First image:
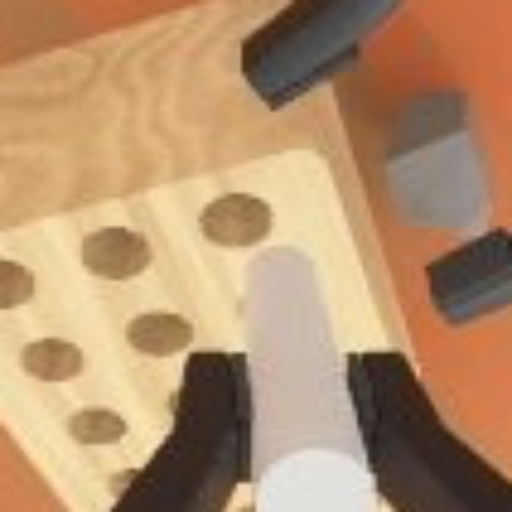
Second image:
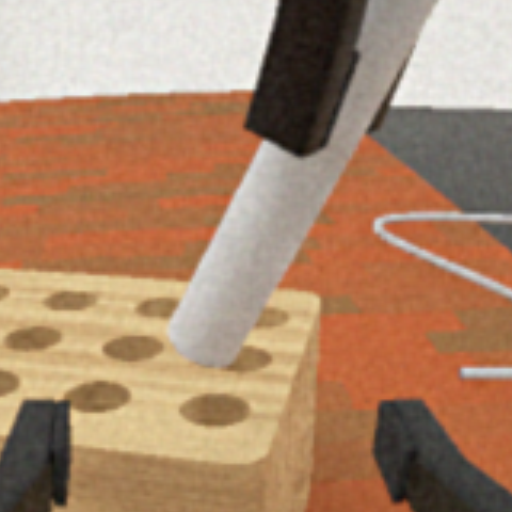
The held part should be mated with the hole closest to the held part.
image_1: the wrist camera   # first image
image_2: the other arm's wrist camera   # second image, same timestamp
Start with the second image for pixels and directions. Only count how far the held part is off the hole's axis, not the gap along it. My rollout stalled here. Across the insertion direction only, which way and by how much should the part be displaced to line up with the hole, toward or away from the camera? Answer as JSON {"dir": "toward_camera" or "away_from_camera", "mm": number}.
{"dir": "away_from_camera", "mm": 6.7}
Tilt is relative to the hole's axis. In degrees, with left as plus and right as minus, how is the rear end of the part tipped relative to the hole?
-24°
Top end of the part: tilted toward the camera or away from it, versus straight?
Toward
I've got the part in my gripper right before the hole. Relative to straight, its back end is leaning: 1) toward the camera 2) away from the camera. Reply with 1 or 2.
1
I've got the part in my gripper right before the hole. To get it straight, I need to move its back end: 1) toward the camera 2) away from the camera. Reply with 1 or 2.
2
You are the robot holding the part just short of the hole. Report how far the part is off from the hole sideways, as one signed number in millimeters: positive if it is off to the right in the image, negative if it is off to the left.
-3.0 mm
